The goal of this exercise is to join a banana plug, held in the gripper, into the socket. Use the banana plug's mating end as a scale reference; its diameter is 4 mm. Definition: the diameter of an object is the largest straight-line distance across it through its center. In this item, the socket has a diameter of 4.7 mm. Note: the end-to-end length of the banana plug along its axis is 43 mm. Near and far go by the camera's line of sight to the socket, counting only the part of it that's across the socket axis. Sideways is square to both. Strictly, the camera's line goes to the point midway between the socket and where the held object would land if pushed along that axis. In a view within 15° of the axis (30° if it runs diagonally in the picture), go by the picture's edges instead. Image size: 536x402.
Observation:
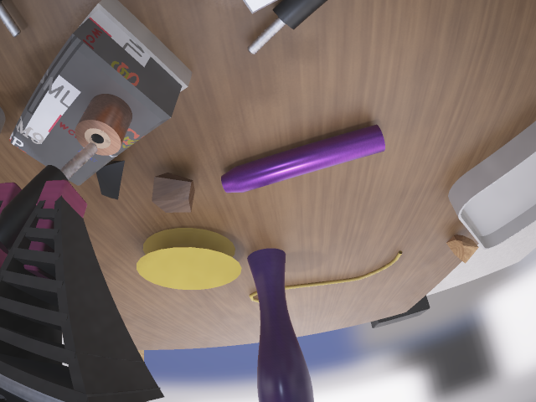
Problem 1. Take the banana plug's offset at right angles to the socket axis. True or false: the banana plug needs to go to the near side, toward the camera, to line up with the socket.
True

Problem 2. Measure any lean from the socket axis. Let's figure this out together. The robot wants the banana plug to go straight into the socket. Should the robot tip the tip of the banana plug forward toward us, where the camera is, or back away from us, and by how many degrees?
Forward toward us, 4 degrees.

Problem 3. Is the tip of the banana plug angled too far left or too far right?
Too far right

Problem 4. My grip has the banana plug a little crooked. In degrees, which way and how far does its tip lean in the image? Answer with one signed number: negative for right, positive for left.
-20°

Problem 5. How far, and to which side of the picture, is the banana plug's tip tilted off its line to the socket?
20° to the right
